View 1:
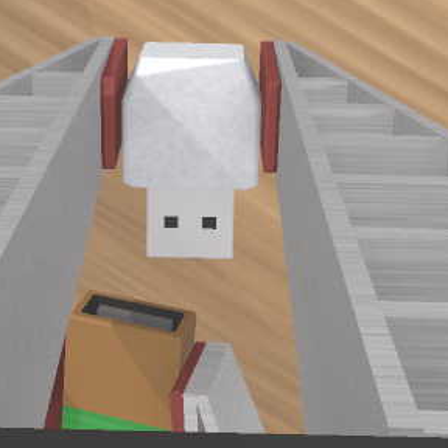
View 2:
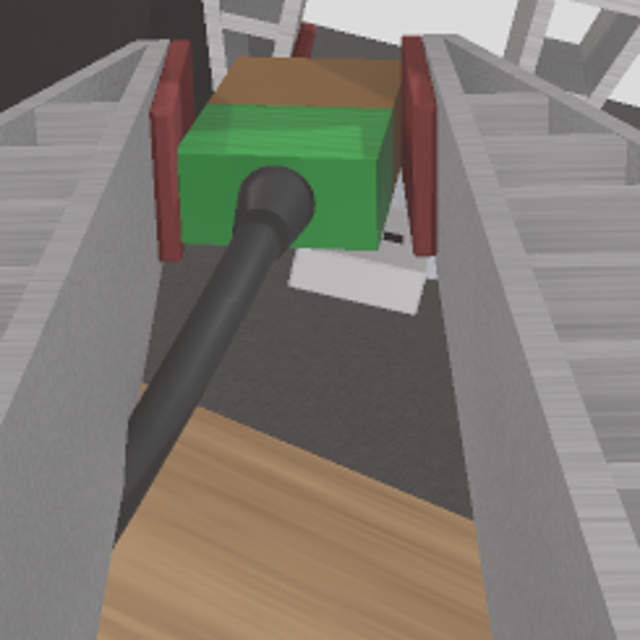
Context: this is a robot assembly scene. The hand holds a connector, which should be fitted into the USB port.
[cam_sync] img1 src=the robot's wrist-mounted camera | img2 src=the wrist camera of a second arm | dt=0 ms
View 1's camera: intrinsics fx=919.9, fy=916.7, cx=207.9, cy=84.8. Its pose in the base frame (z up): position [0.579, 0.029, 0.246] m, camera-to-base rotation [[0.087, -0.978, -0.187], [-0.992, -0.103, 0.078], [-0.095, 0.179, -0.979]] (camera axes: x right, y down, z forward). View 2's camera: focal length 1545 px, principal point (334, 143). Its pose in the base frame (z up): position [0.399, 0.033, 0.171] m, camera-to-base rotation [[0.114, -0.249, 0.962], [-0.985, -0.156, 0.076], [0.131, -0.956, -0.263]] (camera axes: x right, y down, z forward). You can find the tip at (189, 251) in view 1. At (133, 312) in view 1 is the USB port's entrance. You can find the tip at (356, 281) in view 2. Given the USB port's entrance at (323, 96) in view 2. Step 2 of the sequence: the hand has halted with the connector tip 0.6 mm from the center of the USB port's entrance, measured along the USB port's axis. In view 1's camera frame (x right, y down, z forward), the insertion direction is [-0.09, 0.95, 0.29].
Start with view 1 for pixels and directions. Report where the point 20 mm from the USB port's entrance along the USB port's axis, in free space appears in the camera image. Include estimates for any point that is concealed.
(143, 164)
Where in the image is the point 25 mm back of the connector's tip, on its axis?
(192, 85)
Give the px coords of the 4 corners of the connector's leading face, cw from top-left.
(148, 242), (231, 244), (232, 259), (146, 258)
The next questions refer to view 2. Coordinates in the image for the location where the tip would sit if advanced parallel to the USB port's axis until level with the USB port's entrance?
(355, 284)
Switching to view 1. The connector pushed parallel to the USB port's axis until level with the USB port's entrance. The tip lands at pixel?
(189, 254)
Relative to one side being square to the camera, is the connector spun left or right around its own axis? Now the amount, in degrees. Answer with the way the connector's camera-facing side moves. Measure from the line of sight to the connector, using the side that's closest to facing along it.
Left, 1.1°
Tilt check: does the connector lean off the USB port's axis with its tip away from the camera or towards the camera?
Away
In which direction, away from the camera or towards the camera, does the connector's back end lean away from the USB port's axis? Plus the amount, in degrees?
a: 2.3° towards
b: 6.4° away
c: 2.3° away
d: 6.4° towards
a
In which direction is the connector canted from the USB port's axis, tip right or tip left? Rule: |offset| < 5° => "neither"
neither
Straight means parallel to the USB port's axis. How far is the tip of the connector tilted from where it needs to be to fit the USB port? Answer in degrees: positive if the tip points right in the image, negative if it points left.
+3.8°
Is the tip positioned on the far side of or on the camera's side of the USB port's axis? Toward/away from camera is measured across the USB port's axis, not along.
Far side
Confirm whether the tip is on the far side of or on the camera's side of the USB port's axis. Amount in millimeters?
Far side, 17 mm
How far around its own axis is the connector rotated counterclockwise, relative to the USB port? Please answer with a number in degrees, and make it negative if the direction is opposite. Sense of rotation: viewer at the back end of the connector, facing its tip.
13.6
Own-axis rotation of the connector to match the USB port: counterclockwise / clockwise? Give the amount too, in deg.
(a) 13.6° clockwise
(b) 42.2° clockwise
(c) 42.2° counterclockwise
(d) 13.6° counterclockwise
a
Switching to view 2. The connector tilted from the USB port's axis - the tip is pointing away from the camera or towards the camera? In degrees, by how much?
Away, 1.9°
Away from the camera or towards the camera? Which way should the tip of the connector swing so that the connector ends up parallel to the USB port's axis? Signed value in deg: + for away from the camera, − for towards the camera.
-1.9
